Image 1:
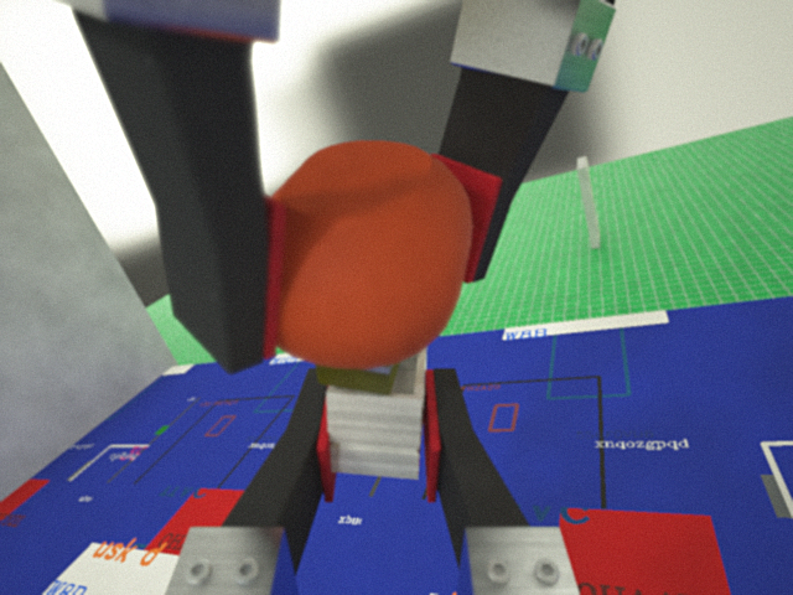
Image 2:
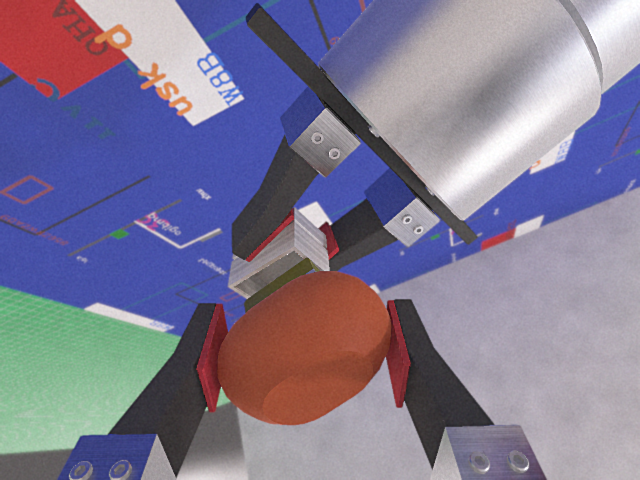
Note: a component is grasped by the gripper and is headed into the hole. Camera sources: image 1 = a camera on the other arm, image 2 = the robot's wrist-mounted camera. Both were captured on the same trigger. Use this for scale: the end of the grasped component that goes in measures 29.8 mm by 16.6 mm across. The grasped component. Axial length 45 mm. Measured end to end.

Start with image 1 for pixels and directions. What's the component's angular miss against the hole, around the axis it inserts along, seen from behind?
7 degrees clockwise
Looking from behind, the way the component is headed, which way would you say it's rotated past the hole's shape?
Clockwise.
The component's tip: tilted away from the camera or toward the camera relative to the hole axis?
Away
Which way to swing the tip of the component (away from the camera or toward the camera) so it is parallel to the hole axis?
Toward
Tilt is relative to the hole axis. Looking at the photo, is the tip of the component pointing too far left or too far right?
It's pointing too far right.
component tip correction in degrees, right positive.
-3
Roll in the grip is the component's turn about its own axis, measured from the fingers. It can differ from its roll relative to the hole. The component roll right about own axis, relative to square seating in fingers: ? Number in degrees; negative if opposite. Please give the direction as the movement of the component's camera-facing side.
32
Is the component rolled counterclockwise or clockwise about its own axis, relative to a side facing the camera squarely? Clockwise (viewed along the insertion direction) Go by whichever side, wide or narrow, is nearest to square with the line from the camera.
Clockwise
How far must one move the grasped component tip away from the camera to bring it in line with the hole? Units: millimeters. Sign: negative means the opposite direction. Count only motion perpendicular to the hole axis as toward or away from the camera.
2
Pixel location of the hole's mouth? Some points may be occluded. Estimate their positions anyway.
(383, 357)
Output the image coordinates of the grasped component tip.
(372, 346)
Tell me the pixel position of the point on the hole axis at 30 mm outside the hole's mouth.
(384, 242)
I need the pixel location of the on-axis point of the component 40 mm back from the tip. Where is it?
(361, 197)
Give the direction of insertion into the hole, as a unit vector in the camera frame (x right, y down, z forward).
[-0.02, 0.93, 0.38]
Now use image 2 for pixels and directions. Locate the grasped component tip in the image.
(287, 290)
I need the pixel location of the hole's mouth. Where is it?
(278, 281)
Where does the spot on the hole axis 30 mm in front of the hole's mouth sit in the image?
(275, 350)
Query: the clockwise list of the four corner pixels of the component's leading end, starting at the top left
(245, 300), (306, 257), (327, 281), (270, 320)
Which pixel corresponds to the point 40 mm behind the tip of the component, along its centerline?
(314, 376)
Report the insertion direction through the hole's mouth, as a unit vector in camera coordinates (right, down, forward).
[-0.05, -0.69, 0.72]
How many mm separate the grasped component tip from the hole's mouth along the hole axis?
4 mm
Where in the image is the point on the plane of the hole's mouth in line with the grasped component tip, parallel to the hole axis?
(287, 281)
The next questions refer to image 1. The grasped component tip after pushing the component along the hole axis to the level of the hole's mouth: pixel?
(372, 361)
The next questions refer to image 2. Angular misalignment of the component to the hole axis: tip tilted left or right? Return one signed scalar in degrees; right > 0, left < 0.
-12
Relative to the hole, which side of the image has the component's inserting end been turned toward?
Left
